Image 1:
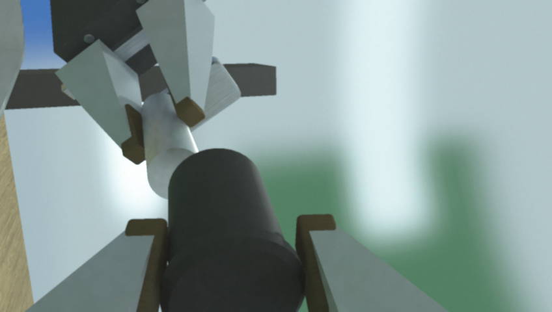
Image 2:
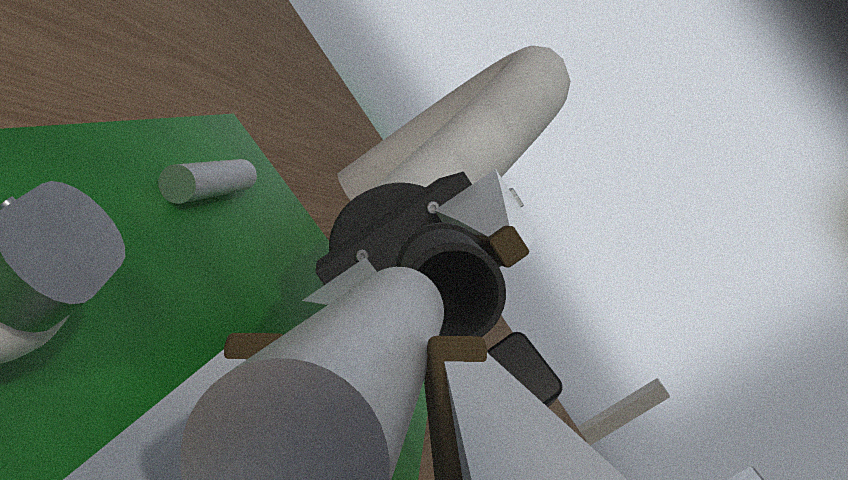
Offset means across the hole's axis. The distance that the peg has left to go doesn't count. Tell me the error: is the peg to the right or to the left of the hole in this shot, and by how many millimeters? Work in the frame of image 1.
To the left, 11.3 millimeters

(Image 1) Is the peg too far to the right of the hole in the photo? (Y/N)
N

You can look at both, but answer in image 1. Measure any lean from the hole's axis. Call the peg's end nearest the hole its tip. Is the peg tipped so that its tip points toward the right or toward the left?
Its tip points toward the right.

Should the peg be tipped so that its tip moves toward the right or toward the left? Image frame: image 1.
Its tip should move toward the left.

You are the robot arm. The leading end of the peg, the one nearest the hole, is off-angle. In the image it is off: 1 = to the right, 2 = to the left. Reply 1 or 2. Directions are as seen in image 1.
1

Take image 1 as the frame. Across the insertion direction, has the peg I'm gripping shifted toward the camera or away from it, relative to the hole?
It has shifted away from the camera.

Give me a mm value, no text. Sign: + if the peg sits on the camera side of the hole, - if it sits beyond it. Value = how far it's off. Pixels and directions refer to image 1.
-8.6

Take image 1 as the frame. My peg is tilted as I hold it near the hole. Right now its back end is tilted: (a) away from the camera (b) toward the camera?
a
